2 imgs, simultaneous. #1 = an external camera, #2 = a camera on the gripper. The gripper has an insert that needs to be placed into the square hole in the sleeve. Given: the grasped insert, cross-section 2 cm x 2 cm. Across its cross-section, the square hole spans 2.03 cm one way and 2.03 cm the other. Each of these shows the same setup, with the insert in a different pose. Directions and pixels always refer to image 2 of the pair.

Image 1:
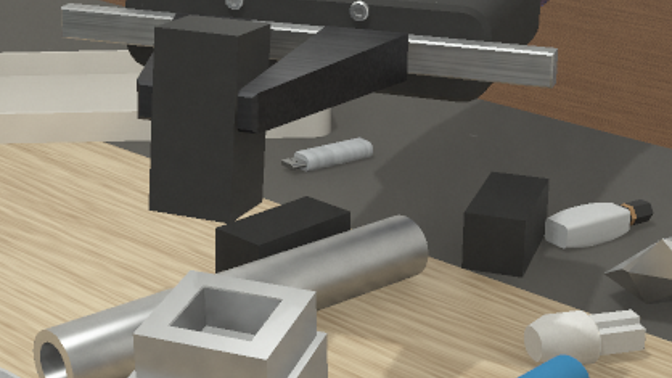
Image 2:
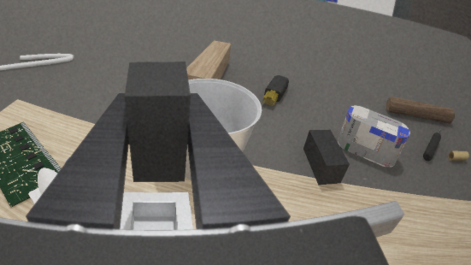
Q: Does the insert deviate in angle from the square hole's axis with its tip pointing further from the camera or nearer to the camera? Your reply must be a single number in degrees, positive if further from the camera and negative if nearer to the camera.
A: 10
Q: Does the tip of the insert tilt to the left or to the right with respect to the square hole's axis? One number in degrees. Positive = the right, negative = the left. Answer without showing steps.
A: 1
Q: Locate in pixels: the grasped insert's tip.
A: [158, 163]
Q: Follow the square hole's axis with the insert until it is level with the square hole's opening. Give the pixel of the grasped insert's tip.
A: [158, 210]

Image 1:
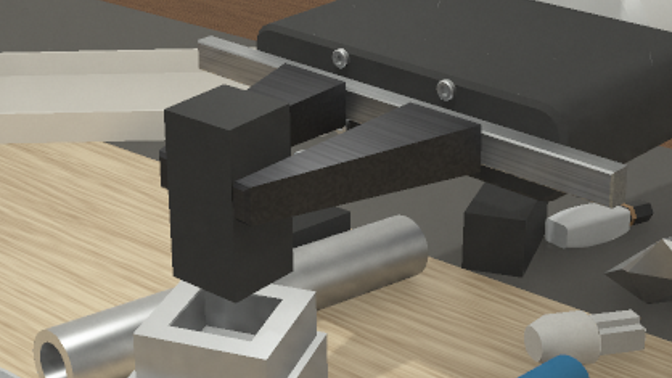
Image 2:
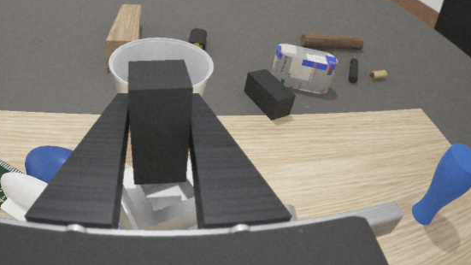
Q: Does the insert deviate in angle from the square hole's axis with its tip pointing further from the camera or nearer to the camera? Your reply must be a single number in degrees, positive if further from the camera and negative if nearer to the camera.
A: 0
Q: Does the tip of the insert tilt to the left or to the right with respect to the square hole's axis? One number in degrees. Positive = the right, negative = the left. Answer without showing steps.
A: 0
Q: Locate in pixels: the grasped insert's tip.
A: [158, 165]
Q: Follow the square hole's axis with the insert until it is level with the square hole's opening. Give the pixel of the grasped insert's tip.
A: [158, 184]
